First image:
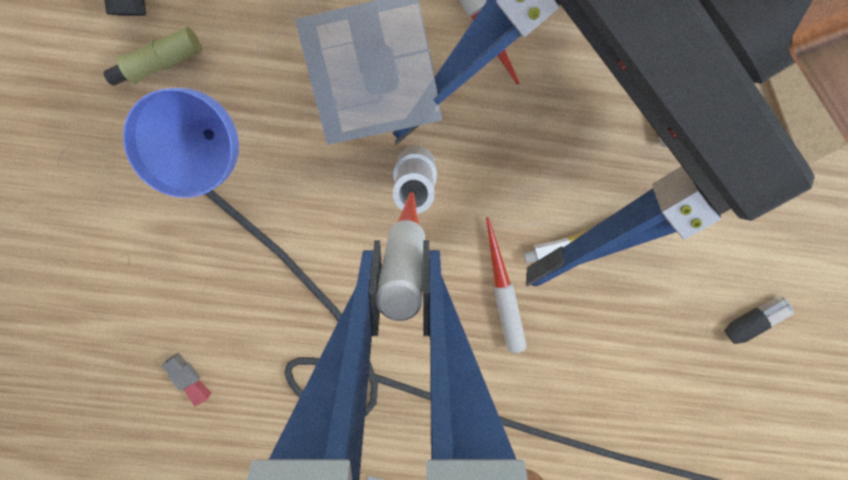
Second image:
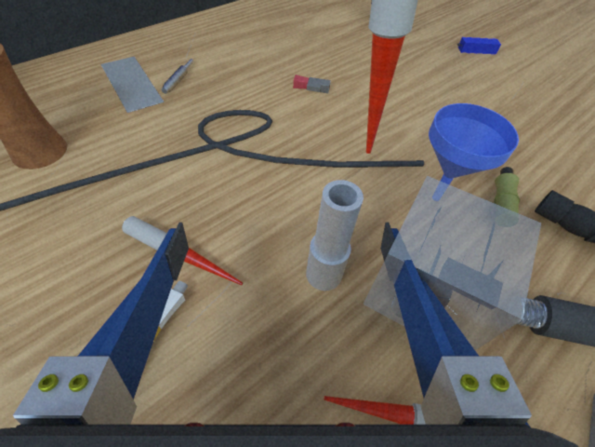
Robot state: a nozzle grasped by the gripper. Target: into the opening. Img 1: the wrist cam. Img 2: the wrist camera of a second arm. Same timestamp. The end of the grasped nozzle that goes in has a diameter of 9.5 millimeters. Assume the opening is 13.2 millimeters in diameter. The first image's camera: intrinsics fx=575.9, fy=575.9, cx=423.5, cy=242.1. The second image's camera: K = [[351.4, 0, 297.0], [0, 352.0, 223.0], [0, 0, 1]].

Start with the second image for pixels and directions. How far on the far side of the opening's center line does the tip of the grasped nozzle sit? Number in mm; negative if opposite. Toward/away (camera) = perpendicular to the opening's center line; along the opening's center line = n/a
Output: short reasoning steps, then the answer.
The second image: tip at (368, 152), opening at (342, 195)
The first image: tip at (411, 194), opening at (413, 193)
Let g be the gap along the axis, d the offset away from the second image's camera, and s the offset to the right in the second image
s ≈ 5.7 mm
In the second image it looks 17.8 mm out along the axis: 0.67 g + 0.74 d - 0.02 s = 17.8
In the first image it looks -0.8 mm across the axis (right is positive): -0.86 d - 0.51 s = -0.8
Solving: g = 29.4 mm, d = -2.4 mm
Final answer: -2.4
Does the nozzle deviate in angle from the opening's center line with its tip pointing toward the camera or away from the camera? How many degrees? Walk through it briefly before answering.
If it were straight, the nozzle would be seen about 49° from end-on
It's seen about 53° from end-on
Its rear end leans 53 - 49 = 4° away from the camera, so its tip points toward the camera
Final answer: toward, 4°
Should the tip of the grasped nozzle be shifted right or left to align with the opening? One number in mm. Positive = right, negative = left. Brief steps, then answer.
Tip at (368, 152), opening at (342, 195)
Gap along the axis ≈ 29.6 mm
Pushed straight in, it lands at (354, 202)
Its miss has a component of 12.7 px right
Scale that way ≈ 2.24 px/mm
Offset = 12.7 / 2.24 = 5.7 mm
Final answer: -5.7
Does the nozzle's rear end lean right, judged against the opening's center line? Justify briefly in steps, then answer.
Tip at (368, 152)
30 mm back along its center line: (381, 75)
If it were straight, that would be at (389, 79)
The difference has a component of 8.2 px left
At about 3.24 px/mm, that's 8.2 / 3.24 = 2.5 mm
Its rear end leans asin(2.5 / 30) = 5° that way, so its tip points right
Final answer: no
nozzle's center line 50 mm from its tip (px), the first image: (405, 245)
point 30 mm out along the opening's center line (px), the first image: (412, 210)
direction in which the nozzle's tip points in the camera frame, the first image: [0.02, -0.39, 0.92]
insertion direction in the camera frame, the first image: [0.00, -0.30, 0.95]
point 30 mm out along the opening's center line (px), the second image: (355, 143)
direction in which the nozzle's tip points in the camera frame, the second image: [0.01, 0.65, 0.76]
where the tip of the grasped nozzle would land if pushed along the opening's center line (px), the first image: (413, 180)
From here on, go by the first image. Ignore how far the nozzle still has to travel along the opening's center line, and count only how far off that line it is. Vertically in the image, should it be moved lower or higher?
Lower
